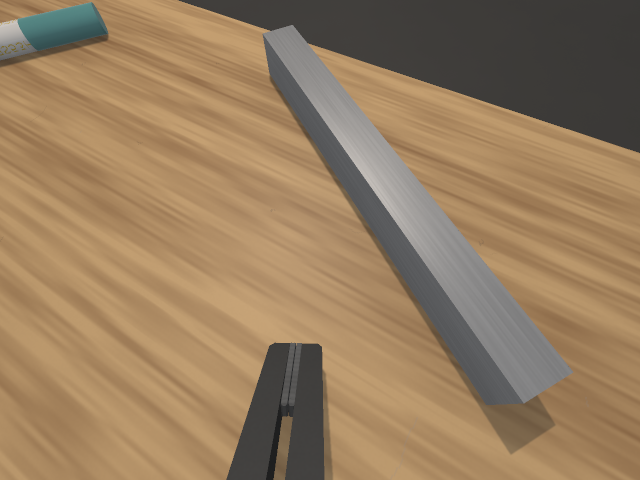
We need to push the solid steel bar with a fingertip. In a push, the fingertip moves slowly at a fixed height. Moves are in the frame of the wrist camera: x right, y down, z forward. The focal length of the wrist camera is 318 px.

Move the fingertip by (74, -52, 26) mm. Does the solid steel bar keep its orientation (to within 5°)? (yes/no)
no
